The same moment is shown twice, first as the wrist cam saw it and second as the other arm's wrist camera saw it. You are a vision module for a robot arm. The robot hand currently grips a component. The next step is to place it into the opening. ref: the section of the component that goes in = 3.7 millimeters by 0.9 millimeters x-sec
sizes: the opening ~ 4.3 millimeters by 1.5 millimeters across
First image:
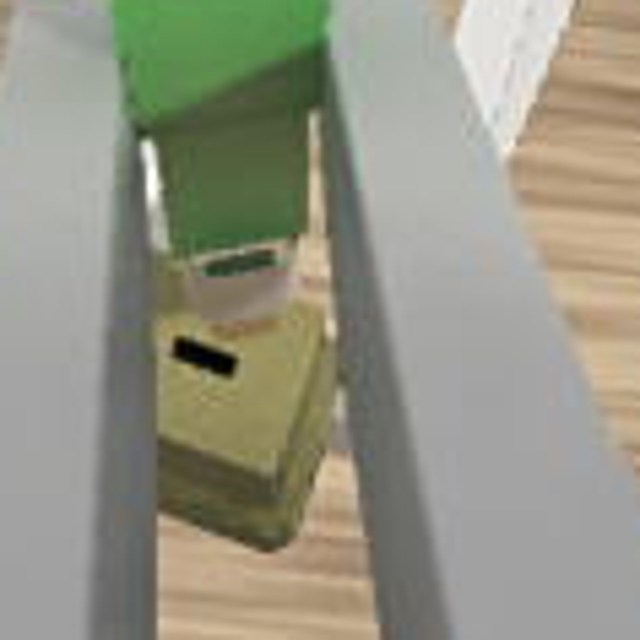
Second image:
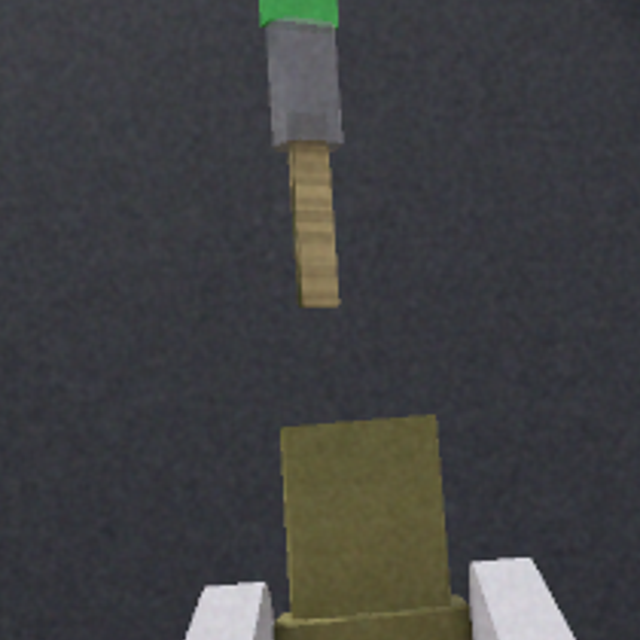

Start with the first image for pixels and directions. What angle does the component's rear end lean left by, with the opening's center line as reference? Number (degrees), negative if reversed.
0
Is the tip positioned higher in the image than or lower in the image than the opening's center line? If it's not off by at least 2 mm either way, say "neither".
neither
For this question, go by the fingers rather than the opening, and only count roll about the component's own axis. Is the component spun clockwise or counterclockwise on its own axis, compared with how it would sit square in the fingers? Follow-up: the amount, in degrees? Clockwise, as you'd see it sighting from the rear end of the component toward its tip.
counterclockwise, 4°
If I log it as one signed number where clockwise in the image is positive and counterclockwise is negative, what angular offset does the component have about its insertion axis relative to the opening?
-29°
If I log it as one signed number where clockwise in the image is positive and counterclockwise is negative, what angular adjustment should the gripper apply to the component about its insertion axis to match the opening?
29°
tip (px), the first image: (245, 330)
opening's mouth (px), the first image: (204, 357)
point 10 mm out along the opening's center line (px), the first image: (199, 323)
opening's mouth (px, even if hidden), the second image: (358, 424)
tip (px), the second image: (318, 306)
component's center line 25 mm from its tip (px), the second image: (300, 33)
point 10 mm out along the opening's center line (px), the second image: (350, 309)
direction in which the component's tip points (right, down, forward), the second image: [0.09, 0.98, -0.20]
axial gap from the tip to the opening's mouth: 10 mm
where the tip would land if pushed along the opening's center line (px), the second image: (326, 426)
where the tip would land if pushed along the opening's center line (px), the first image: (247, 364)
